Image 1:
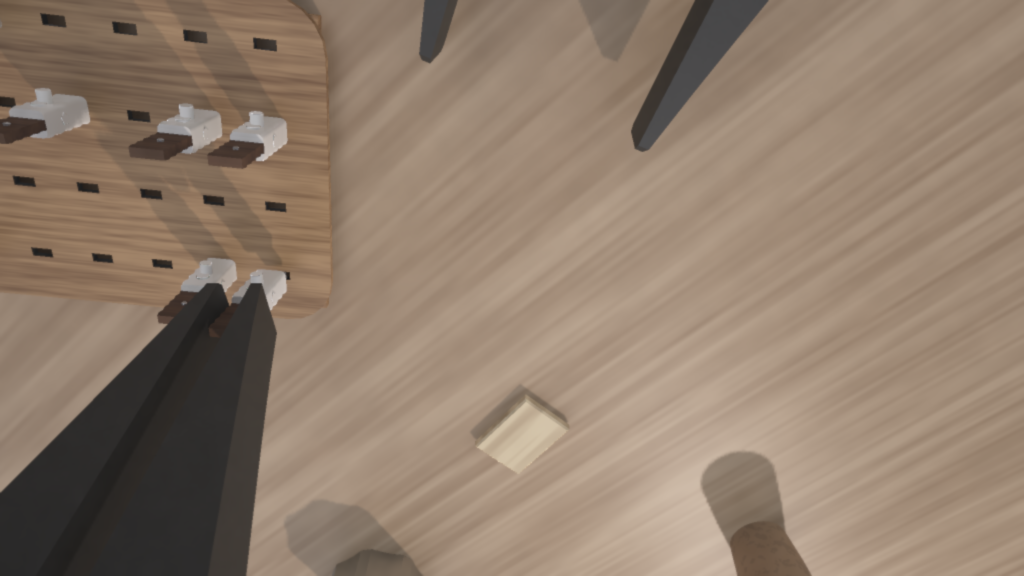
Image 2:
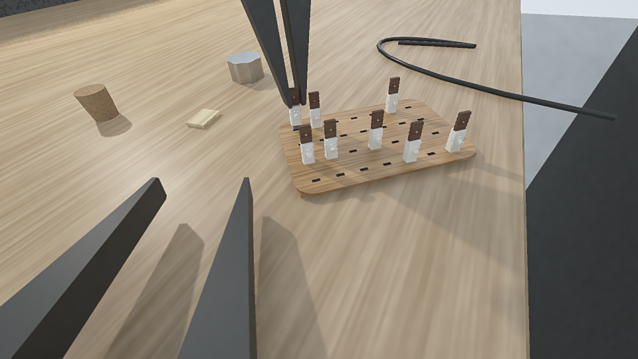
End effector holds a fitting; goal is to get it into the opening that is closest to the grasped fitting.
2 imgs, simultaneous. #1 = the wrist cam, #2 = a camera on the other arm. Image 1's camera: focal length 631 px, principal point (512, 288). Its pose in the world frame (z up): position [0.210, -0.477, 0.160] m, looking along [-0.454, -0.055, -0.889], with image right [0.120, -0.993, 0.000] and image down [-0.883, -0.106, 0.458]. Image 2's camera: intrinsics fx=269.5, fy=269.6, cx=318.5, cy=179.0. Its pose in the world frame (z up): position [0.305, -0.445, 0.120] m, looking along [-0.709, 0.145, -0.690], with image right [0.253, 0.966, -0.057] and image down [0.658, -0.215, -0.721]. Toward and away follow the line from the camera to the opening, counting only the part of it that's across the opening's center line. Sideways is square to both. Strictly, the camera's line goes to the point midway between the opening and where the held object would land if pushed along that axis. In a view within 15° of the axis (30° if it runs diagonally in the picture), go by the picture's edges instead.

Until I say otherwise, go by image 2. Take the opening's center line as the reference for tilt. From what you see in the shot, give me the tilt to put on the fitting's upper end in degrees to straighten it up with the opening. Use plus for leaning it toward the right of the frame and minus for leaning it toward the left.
-2.1°
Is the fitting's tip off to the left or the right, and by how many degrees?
The left, 2.1°
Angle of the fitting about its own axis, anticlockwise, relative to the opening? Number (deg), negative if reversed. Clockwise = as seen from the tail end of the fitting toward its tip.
1.8
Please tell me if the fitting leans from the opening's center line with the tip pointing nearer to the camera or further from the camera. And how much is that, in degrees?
further, 1.2°
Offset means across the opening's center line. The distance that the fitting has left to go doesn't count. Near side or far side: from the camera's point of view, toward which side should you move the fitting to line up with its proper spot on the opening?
Far side
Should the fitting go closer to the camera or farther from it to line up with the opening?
Farther
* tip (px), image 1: (277, 274)
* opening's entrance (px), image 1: (280, 275)
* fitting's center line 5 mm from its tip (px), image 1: (270, 281)
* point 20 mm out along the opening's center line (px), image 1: (253, 310)
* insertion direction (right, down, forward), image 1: [0.00, -0.46, 0.89]
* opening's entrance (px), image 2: (296, 129)
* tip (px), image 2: (296, 128)
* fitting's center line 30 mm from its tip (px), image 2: (293, 91)
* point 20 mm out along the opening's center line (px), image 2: (293, 106)
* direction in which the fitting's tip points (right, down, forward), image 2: [0.02, 0.71, 0.70]
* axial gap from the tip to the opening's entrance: 2.0 mm
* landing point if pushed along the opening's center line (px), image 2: (296, 130)
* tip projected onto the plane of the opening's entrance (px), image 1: (280, 270)
